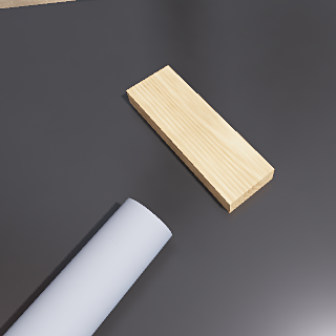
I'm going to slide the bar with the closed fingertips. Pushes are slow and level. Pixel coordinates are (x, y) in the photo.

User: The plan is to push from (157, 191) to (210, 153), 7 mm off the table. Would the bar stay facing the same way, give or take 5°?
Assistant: No
